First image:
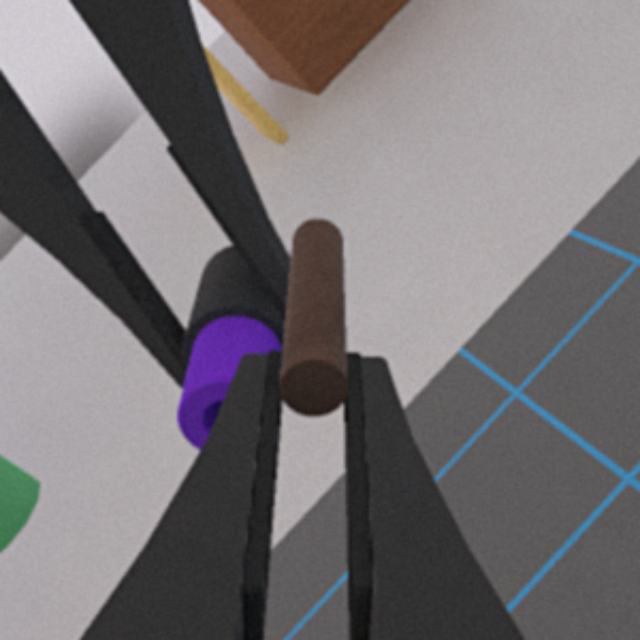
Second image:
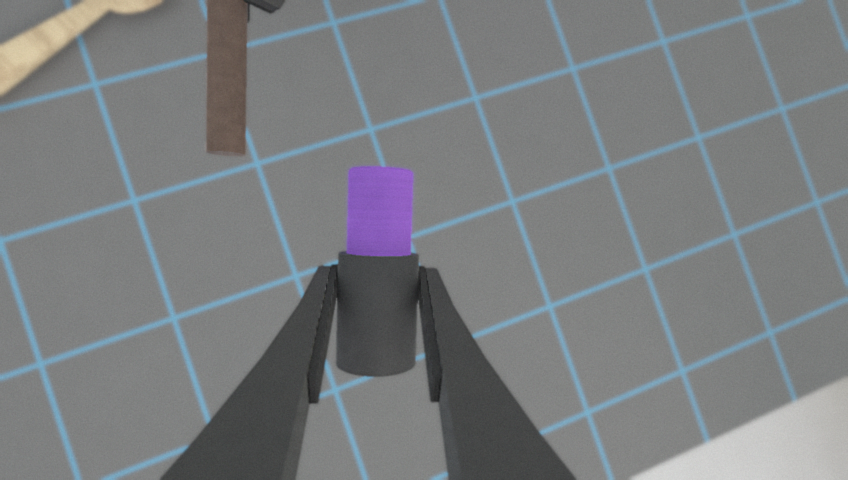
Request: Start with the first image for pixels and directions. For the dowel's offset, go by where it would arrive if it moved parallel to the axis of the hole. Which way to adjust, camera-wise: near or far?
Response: Far.

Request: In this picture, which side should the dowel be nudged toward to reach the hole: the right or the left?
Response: It should be nudged toward the left.

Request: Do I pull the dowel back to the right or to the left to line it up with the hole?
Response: left

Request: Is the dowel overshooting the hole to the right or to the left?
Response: right
